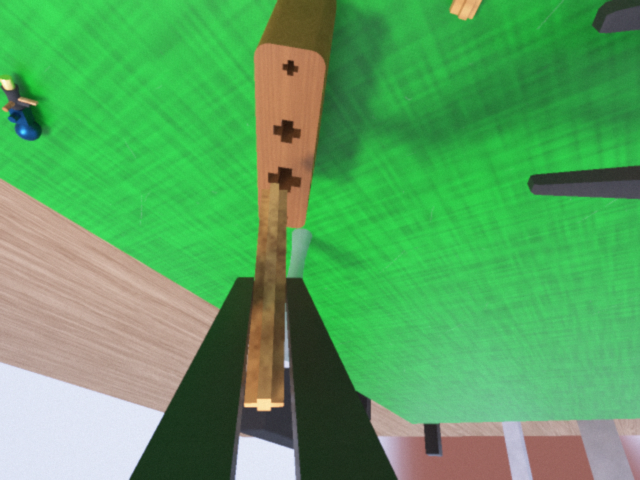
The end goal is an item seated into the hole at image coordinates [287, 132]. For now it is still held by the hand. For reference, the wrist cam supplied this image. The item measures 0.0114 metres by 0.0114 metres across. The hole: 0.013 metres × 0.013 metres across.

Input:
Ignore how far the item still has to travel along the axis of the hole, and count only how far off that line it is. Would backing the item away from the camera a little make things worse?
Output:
Yes

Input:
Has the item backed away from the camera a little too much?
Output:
Yes

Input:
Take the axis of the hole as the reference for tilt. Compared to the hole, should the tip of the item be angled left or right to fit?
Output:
Right.

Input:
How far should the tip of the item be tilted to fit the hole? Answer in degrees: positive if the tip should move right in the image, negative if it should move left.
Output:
+7°

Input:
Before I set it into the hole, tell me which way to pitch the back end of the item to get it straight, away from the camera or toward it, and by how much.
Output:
Away from the camera by 5°

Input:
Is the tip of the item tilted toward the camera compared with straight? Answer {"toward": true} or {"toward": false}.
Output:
{"toward": false}
